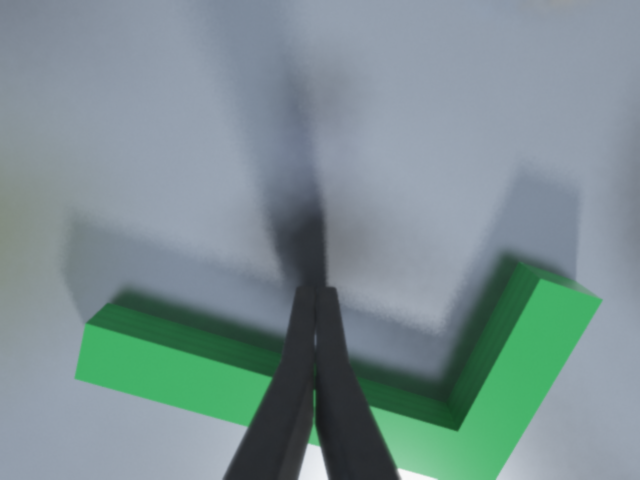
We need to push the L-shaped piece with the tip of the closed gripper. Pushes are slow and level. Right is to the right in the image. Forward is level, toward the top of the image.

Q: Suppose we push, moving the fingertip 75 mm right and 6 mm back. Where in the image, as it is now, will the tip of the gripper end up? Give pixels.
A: (570, 336)

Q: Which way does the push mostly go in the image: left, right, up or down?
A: right

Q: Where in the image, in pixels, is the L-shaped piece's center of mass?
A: (361, 388)

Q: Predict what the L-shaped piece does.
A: It slides, and turns clockwise by about 5° (seen from above).
